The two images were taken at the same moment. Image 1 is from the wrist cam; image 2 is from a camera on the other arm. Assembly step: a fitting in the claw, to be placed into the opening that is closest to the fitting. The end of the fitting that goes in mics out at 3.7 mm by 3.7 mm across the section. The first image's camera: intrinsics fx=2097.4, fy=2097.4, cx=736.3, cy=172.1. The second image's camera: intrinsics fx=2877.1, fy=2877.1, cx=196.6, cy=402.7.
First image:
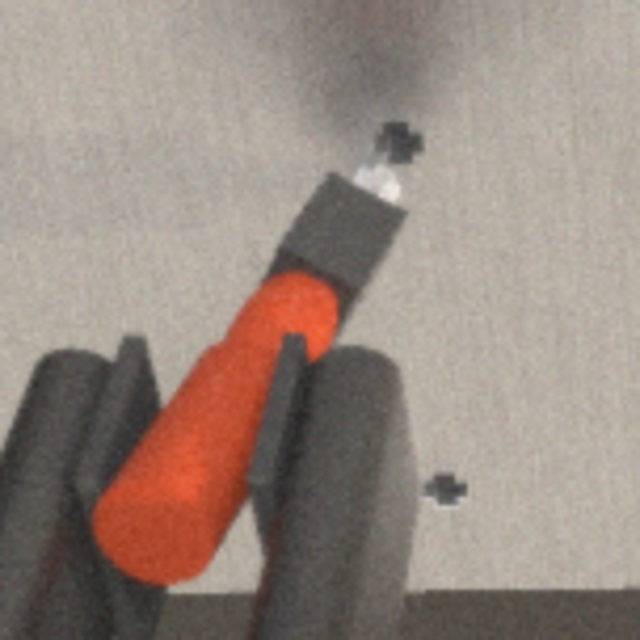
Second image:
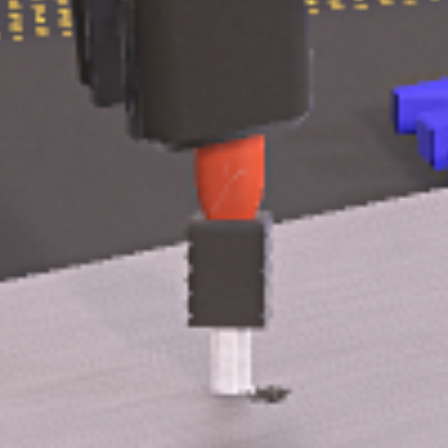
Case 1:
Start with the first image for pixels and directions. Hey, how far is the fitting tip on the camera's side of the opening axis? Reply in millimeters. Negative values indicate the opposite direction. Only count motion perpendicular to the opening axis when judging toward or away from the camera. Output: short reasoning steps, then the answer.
The first image: tip at (379, 183), opening at (397, 143)
The second image: tip at (230, 390), opening at (269, 394)
Let g be the gap along the axis, d the offset away from the first image's camera, and s the offset to the right in the first image
s ≈ -0.7 mm
In the first image it looks 3.5 mm out along the axis: 0.6 g + 0.8 d = 3.5
In the second image it looks 0.7 mm out along the axis: 0.9 g - 0.03 d - 0.43 s = 0.7
Solving: g = 0.6 mm, d = 3.9 mm
Answer: -3.9
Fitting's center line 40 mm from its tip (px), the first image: (188, 479)
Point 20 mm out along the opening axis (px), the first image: (362, 302)
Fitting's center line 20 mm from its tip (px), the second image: (229, 200)
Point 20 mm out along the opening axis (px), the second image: (258, 215)
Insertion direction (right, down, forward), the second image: [0.07, 0.90, 0.43]
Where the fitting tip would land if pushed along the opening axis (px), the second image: (230, 395)
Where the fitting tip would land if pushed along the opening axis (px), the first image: (380, 179)
